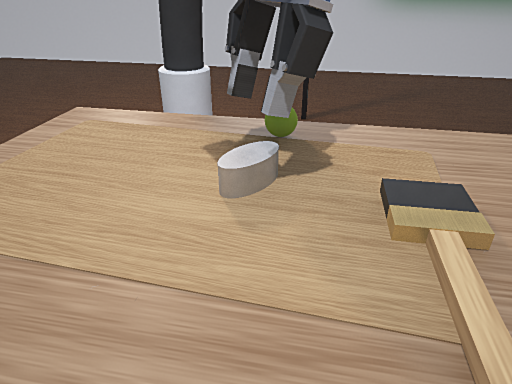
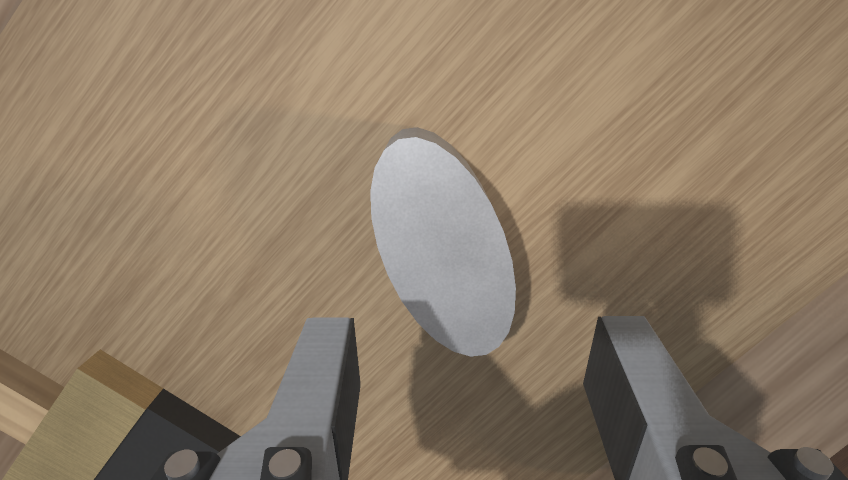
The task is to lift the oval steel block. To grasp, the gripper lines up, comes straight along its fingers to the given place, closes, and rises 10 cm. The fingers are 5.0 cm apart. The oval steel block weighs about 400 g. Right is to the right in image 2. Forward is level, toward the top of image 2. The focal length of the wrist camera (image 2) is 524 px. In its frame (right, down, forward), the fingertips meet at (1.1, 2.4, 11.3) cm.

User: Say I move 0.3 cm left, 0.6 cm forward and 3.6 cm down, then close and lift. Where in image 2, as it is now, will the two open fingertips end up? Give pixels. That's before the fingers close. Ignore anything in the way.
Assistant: (362, 267) and (542, 266)

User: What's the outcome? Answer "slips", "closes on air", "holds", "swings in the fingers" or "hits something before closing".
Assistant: closes on air
